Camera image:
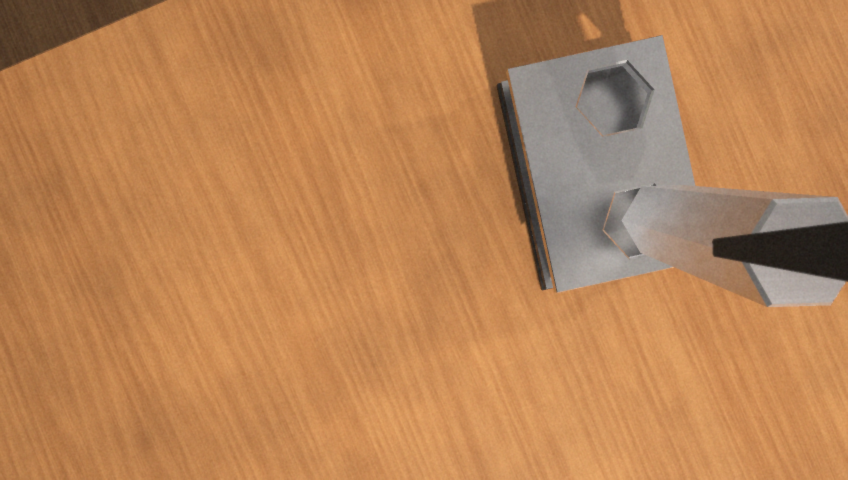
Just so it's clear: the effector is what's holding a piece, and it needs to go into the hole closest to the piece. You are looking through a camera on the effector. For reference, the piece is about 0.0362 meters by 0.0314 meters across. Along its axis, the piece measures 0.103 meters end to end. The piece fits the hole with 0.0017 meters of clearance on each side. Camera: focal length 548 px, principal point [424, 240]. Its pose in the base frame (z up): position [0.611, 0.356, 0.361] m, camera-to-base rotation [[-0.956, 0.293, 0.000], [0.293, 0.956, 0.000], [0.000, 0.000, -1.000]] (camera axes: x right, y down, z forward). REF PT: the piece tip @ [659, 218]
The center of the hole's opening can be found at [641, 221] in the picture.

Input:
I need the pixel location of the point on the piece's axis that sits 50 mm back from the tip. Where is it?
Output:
[711, 231]
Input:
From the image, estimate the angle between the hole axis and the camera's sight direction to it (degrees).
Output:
22°
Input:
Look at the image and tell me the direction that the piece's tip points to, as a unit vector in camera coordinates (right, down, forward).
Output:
[0.03, -0.13, 0.99]
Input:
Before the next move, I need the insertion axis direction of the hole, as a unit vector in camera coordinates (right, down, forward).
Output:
[0.00, 0.00, 1.00]
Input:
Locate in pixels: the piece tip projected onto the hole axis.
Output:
[665, 219]
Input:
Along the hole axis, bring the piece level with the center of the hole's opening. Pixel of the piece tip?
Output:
[636, 220]
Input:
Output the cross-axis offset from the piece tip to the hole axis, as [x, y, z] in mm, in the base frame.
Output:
[-2.6, 1.1, 0.0]
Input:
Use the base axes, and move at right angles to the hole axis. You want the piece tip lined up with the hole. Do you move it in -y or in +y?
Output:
+y
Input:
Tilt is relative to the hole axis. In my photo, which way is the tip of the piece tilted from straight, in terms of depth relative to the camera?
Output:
Away from the camera
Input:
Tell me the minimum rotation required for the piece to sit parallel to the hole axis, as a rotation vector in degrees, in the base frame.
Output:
[7, -4, 0]
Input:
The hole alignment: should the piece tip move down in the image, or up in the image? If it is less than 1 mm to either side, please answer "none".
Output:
none
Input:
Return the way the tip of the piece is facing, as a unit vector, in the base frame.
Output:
[-0.06, -0.12, -0.99]
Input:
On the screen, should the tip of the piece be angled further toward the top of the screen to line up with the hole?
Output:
No
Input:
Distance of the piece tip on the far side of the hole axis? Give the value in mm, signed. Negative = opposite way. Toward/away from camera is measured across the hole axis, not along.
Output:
-3
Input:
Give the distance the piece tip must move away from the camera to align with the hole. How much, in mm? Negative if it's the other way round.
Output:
3
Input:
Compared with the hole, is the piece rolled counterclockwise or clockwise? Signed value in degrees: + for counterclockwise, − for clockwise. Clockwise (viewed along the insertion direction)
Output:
-10
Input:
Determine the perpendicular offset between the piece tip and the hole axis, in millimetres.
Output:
3 mm
